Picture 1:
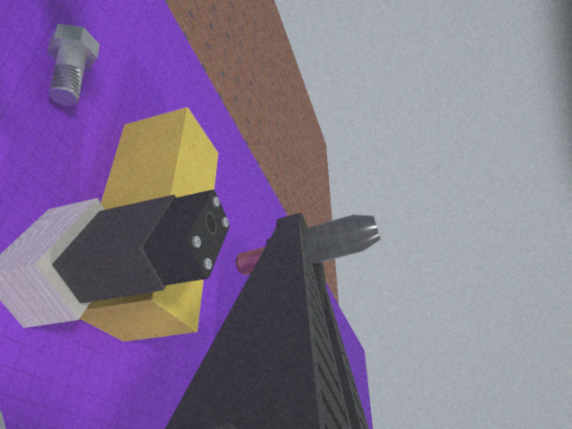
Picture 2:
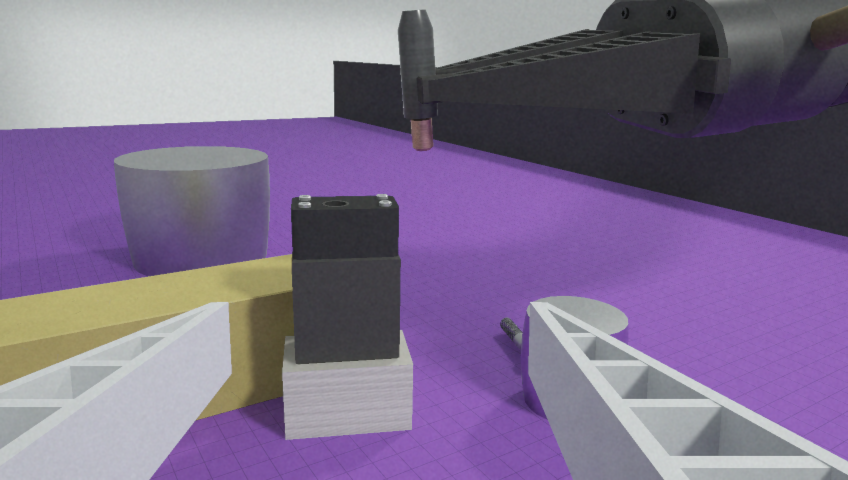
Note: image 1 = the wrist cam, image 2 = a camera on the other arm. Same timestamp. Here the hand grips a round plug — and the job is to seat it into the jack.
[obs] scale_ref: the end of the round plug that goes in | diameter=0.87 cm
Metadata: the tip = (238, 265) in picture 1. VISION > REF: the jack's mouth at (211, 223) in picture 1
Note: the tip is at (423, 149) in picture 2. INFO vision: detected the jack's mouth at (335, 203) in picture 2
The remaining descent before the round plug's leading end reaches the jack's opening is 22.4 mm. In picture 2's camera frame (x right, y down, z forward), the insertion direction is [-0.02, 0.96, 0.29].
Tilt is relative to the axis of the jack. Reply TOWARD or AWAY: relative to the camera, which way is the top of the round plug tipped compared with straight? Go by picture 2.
TOWARD
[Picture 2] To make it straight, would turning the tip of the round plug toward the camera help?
Yes
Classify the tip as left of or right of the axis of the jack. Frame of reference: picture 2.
right
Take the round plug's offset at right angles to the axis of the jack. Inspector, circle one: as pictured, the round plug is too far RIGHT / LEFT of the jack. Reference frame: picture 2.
Right
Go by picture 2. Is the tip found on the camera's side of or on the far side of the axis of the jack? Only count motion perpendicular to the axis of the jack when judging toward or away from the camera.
far side
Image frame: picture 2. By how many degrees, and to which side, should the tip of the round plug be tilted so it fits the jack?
5° to the left
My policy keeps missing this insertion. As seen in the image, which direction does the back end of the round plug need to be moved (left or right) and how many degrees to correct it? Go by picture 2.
Right, 5 degrees
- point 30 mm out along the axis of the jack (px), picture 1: (271, 211)
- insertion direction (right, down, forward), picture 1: [-0.95, 0.18, 0.26]
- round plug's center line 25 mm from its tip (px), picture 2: (419, 88)
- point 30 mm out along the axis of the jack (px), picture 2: (334, 131)
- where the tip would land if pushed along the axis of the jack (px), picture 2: (422, 202)
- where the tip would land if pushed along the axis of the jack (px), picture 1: (187, 274)
